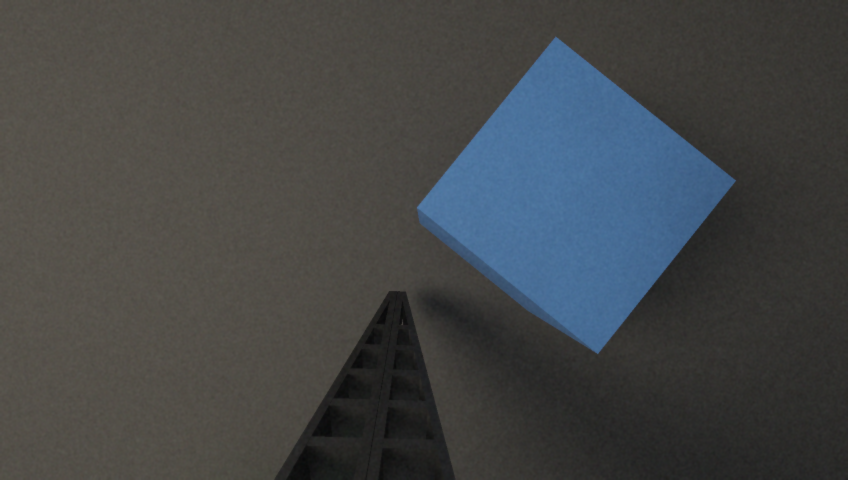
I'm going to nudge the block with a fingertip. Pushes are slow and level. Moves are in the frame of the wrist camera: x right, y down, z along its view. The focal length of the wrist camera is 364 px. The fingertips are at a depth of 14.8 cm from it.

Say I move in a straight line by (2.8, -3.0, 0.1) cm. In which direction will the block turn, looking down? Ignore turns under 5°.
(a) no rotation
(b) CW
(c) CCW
b
